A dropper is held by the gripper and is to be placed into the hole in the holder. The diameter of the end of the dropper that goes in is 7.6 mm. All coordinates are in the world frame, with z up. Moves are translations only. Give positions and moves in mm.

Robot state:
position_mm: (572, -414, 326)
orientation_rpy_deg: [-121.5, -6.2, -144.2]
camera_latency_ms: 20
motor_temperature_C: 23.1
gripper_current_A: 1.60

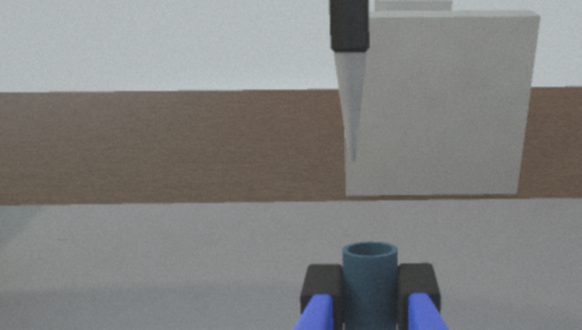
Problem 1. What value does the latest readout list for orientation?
[-121.5, -6.2, -144.2]
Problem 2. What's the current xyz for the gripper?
(572, -414, 326)
